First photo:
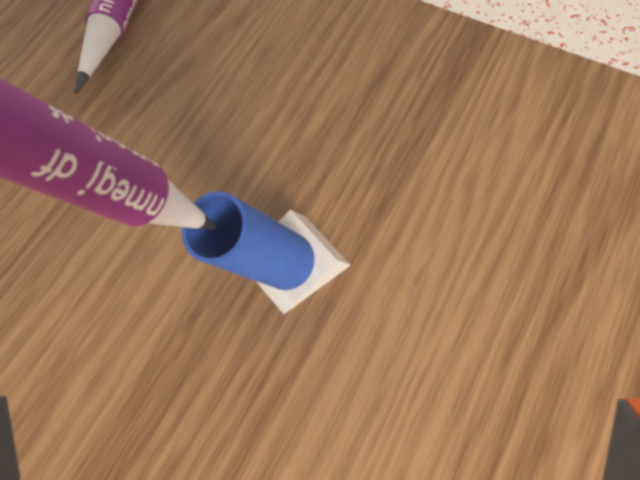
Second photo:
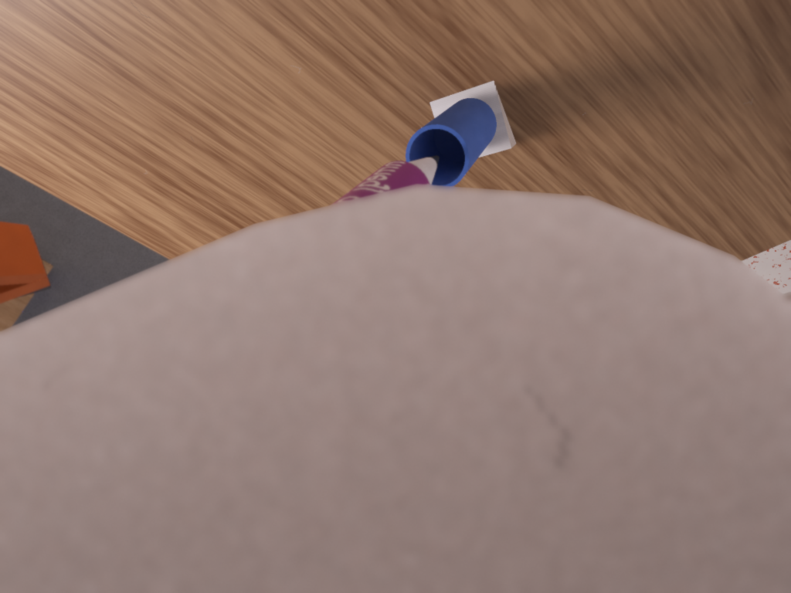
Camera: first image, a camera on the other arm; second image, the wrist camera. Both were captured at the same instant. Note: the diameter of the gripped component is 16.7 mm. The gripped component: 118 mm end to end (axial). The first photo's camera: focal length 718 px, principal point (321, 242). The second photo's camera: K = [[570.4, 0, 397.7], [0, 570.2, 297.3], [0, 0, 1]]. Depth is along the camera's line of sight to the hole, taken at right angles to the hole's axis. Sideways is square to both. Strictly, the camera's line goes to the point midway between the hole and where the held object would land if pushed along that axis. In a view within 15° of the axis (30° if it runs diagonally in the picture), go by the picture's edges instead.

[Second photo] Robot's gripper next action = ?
It's lined up and straight, so slide it straight in.

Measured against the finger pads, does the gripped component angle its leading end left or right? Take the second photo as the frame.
Right
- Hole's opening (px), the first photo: (213, 226)
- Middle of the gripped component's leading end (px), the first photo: (213, 226)
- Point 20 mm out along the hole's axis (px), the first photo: (177, 210)
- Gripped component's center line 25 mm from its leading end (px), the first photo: (167, 205)
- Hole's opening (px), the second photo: (436, 158)
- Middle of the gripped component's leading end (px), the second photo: (436, 158)
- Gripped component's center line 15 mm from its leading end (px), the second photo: (424, 169)
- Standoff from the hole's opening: 0 mm
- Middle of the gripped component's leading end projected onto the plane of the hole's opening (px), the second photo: (436, 158)
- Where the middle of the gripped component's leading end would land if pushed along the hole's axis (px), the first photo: (213, 226)
